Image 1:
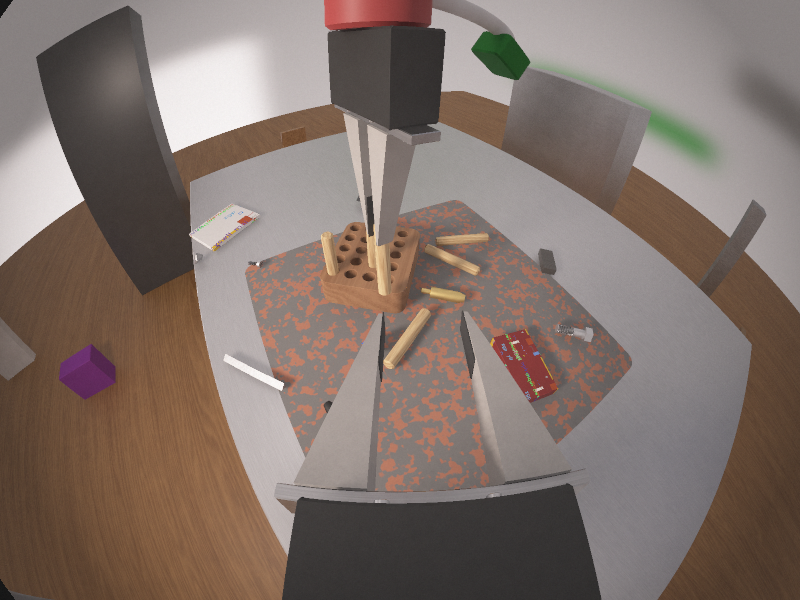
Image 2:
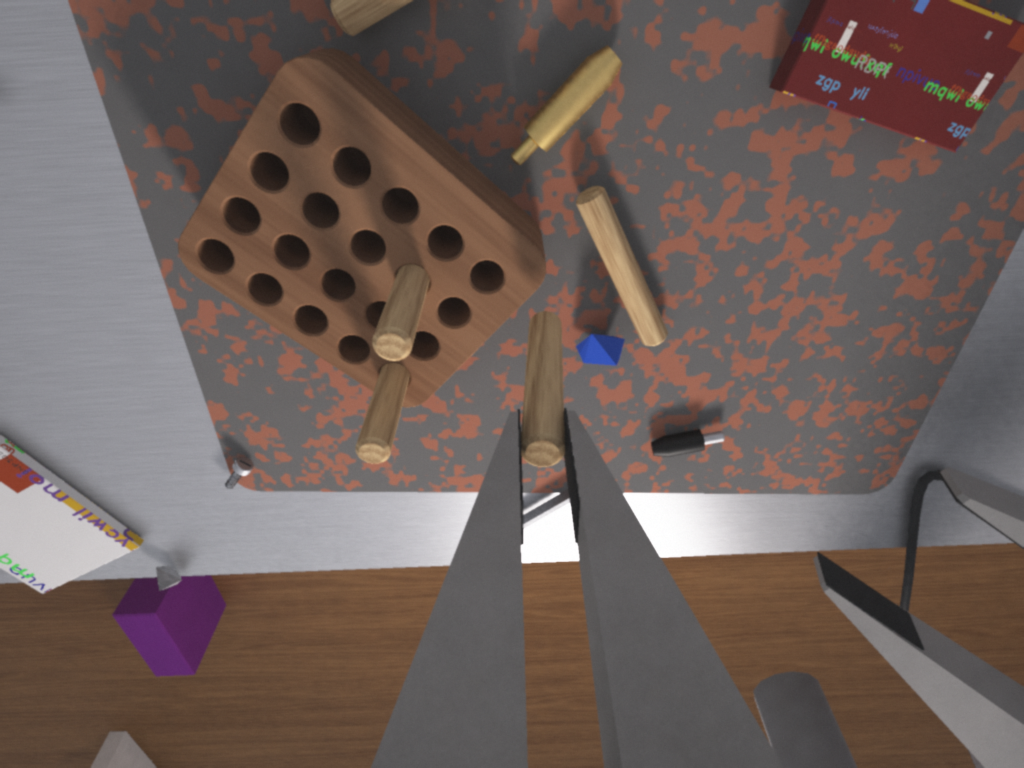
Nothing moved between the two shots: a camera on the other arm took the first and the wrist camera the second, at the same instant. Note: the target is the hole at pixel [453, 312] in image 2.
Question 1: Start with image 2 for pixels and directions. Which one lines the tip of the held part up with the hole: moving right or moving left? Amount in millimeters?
left, 35.2 mm
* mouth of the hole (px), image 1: [369, 276]
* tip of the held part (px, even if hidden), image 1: [385, 292]
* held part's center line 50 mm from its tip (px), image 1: [382, 249]
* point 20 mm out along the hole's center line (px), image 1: [368, 262]
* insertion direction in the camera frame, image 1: [-0.04, 0.66, 0.75]
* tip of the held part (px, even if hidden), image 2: [545, 323]
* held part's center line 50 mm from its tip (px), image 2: [543, 400]
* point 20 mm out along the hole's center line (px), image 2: [449, 337]
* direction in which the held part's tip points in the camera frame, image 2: [0.06, -0.55, 0.83]
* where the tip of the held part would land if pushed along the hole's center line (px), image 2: [543, 312]
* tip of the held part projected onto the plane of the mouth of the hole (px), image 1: [385, 298]

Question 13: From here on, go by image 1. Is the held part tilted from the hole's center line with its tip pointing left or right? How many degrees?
right, 1°

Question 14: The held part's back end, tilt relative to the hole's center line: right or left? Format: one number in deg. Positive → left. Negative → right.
1
